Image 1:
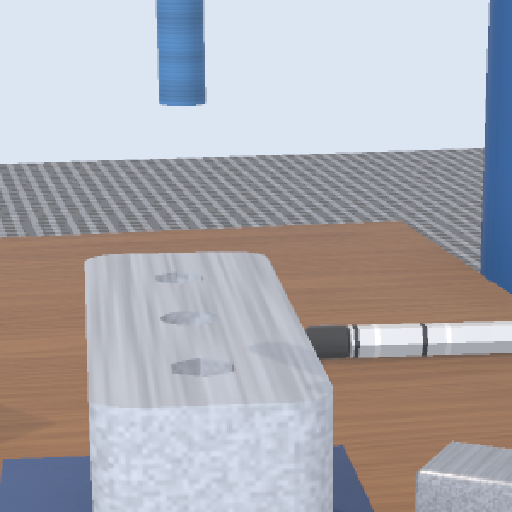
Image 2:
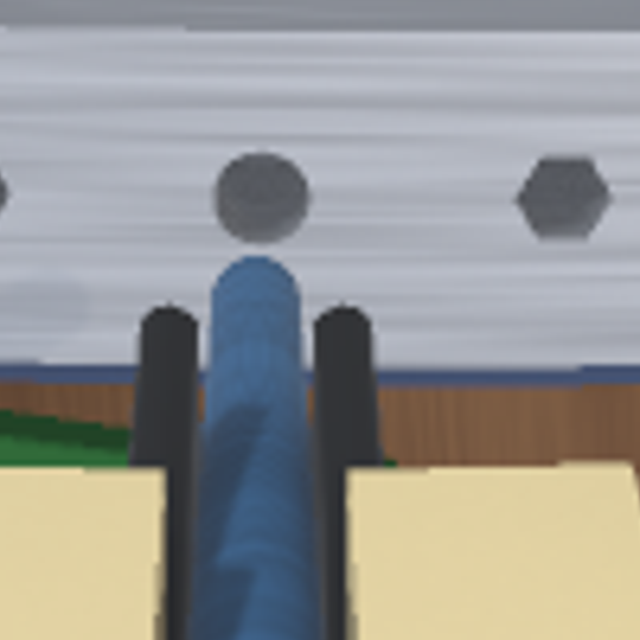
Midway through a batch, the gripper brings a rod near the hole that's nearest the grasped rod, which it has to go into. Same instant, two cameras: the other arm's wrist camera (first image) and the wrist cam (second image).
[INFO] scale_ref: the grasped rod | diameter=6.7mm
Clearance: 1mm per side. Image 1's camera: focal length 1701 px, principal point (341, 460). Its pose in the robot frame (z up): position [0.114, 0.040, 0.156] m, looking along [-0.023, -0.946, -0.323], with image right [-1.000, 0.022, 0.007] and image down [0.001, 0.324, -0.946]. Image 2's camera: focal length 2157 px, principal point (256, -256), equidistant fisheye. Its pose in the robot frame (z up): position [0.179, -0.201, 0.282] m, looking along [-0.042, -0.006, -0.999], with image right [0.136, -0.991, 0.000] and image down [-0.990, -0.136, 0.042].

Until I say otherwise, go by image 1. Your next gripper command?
It's lined up and straight, so slide it straight in.
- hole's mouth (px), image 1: (189, 318)
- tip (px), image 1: (182, 103)
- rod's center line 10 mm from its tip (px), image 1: (180, 31)
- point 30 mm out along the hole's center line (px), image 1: (185, 115)
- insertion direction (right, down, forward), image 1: [-0.01, 0.95, 0.32]
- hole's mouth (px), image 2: (261, 198)
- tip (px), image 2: (255, 298)
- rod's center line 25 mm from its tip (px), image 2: (255, 411)
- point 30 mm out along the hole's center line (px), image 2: (262, 296)
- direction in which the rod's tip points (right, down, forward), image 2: [0.00, -0.04, 1.00]
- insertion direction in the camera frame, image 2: [0.00, -0.04, 1.00]
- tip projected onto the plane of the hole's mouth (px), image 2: (255, 194)
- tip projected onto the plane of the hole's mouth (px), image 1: (187, 318)
